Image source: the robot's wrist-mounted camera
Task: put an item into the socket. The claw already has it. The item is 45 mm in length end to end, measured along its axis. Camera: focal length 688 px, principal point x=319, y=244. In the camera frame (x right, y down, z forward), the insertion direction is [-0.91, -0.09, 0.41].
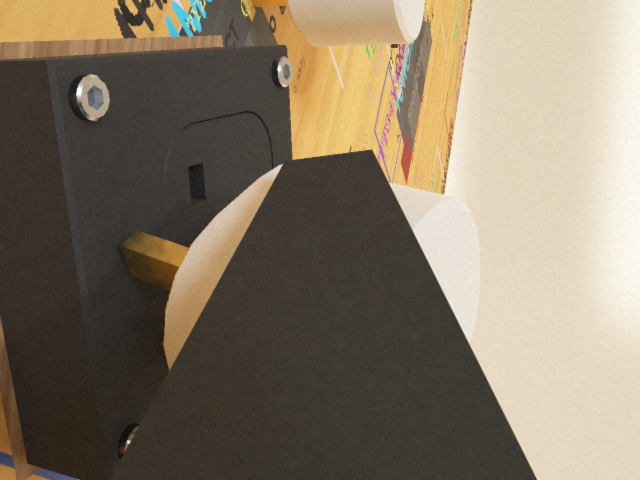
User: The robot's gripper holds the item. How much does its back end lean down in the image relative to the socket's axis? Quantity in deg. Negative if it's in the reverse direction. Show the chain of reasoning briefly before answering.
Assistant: Tip at x=190, y=268
10 mm back along its center line: x=233, y=284
If it were straight, that would be at x=239, y=275
The difference has a component of 9.4 px down in the image
At about 5.89 px/mm, that's 9.4 / 5.89 = 1.6 mm
Its back end leans asin(1.6 / 10) = 9° that way, so its tip points up in the image
Final answer: 9
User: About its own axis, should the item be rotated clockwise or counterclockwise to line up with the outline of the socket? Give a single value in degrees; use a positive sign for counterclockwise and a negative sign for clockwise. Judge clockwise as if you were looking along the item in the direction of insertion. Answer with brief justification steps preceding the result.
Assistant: Across its tip, its midline runs from x=145, y=310 to x=230, y=231
Matched to the socket, that would run from x=140, y=288 to x=233, y=251
So it's rolled about 22° counterclockwise
Final answer: -22
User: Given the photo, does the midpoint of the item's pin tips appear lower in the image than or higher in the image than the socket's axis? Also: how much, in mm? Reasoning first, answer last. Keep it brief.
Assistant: Tip at x=190, y=268, socket at x=229, y=228
Gap along the axis ≈ 2.8 mm
Pushed straight in, it lands at x=177, y=267
Its miss has a component of 44.6 px down in the image
Scale that way ≈ 5.29 px/mm
Offset = 44.6 / 5.29 = 8.4 mm
Final answer: lower, 8.4 mm
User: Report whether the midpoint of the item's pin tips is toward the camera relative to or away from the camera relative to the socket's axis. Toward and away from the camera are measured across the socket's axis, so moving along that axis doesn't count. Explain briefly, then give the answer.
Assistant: Tip at x=190, y=268, socket at x=229, y=228
Gap along the axis ≈ 2.8 mm
Pushed straight in, it lands at x=177, y=267
Its miss has a component of 47.0 px toward the camera
Scale that way ≈ 2.98 px/mm
Offset = 47.0 / 2.98 = 15.8 mm
Final answer: toward
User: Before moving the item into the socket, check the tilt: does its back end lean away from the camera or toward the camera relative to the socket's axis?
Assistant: toward
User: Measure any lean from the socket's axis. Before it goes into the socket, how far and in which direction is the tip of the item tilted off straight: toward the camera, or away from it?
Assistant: 7° away from the camera
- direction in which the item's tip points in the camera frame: [-0.83, -0.24, 0.51]
